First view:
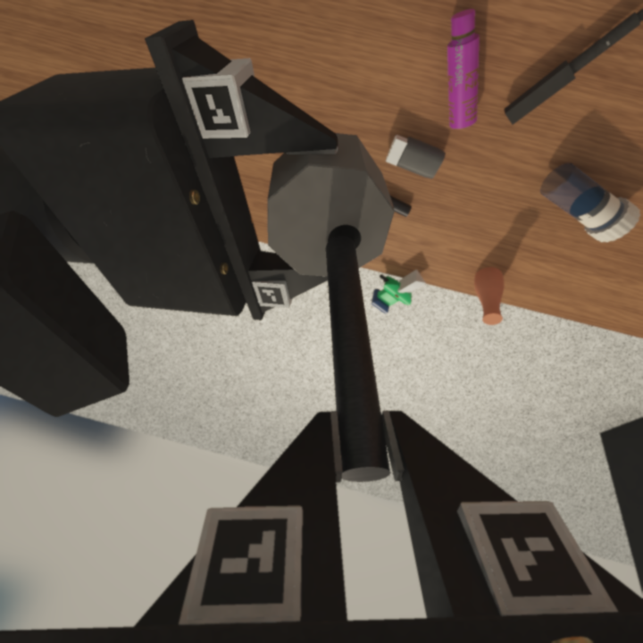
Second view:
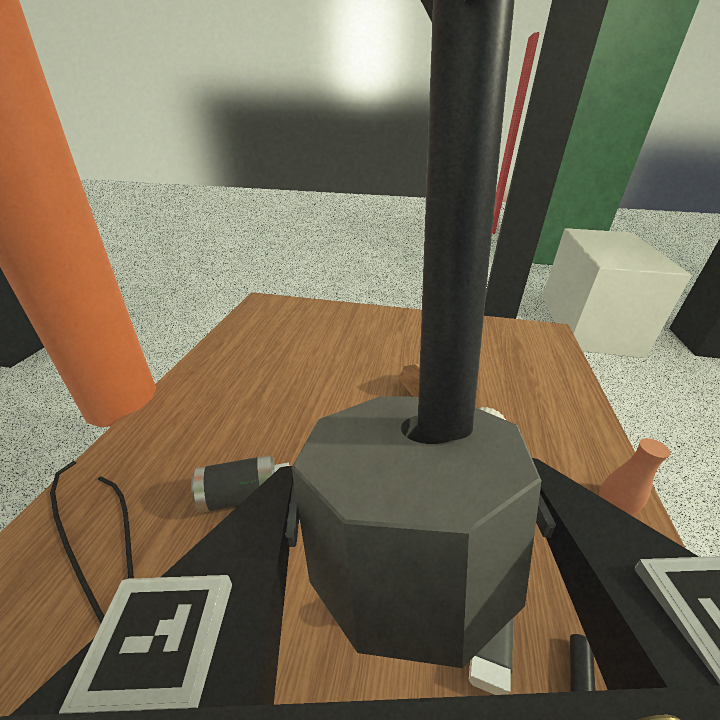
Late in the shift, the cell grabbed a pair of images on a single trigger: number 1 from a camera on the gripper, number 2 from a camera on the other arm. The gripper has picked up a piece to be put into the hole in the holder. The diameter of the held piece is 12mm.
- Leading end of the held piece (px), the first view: [340, 248]
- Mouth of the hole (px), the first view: [344, 239]
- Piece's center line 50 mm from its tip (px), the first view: [351, 349]
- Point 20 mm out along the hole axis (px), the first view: [348, 271]
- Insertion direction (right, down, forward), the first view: [-0.02, -0.75, 0.66]
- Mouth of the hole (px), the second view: [429, 428]
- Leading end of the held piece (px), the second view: [444, 425]
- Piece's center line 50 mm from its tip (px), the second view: [461, 174]
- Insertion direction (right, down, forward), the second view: [0.07, 0.93, 0.36]
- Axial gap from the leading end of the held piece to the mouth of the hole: 1 mm
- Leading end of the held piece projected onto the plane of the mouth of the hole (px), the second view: [444, 431]
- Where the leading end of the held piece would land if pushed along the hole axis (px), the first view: [340, 246]
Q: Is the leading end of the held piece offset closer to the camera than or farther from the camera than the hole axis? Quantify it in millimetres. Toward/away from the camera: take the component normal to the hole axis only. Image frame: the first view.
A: Farther, 3 mm
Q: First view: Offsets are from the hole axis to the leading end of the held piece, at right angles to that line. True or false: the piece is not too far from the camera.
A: False
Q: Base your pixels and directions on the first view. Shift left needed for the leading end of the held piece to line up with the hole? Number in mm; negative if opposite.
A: -2
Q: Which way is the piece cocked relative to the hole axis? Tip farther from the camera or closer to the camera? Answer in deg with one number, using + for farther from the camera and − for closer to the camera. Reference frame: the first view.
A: -2
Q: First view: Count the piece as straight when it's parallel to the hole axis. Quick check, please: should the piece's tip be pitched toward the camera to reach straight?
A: No
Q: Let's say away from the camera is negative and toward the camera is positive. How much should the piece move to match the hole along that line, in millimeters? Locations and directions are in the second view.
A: -1 mm
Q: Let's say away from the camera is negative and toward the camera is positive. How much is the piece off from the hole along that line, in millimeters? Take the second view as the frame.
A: +1 mm
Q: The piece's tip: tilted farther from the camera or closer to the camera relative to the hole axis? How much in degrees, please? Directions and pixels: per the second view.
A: Closer, 1 degree
